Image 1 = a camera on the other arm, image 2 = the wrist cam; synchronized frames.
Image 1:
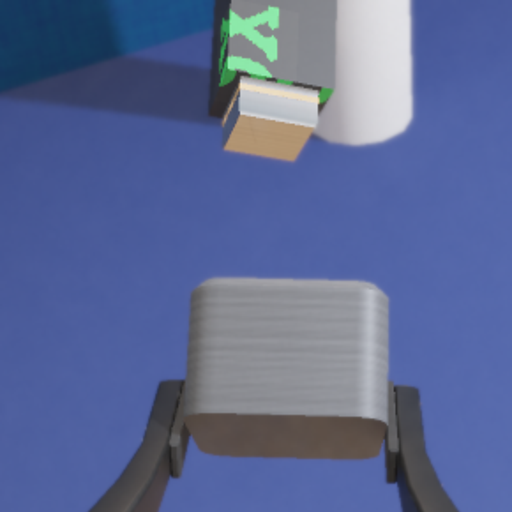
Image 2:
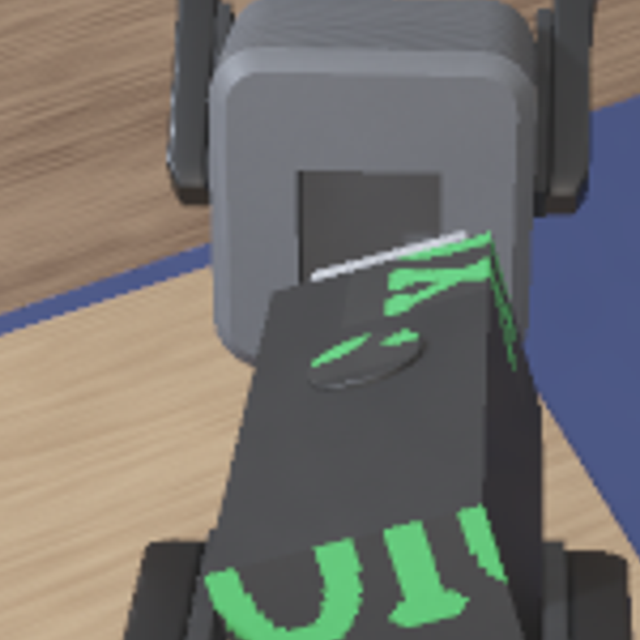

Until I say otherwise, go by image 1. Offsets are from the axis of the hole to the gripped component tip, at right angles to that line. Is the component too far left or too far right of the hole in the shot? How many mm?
Left, 4.7 mm

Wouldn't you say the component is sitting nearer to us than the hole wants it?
Yes
